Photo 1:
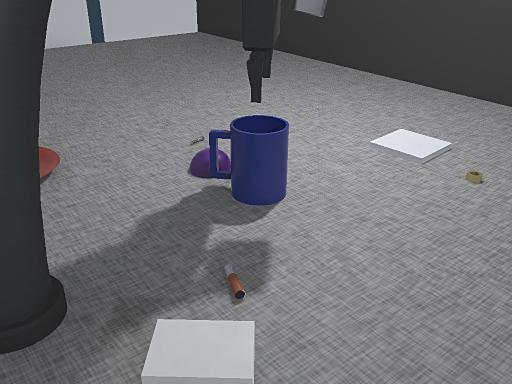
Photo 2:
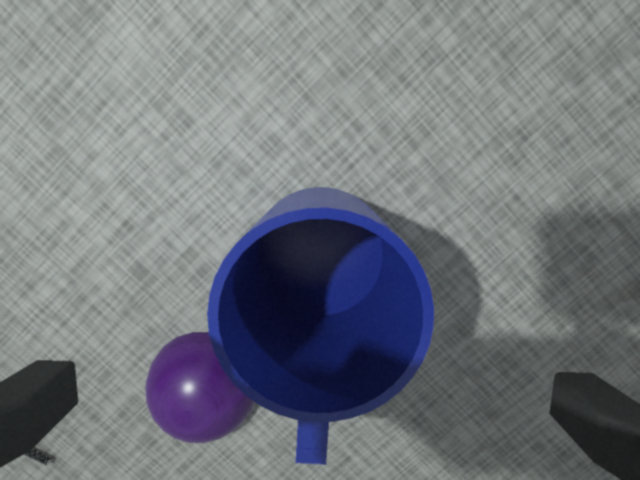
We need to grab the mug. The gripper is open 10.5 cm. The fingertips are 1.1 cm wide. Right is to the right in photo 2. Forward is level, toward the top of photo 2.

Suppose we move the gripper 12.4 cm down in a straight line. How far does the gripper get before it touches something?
About 9.4 cm
